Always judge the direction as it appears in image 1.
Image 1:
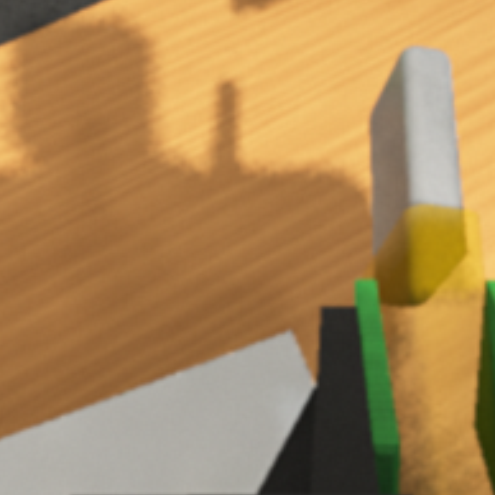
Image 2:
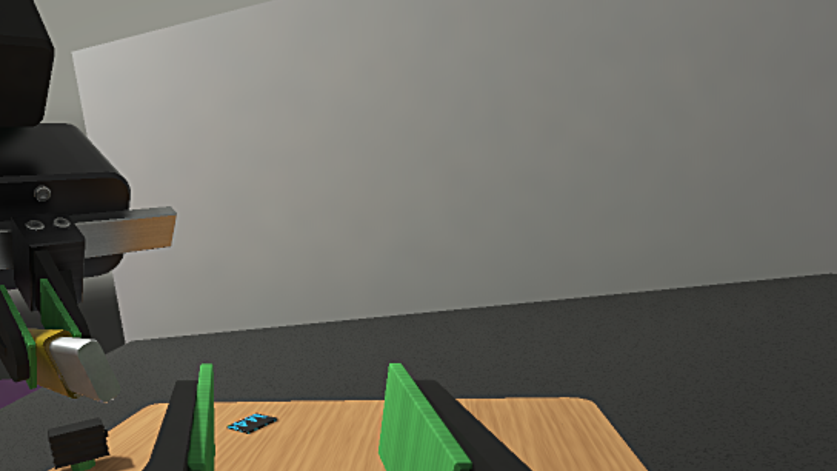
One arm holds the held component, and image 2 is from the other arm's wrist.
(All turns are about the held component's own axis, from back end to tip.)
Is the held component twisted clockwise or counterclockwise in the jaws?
Clockwise
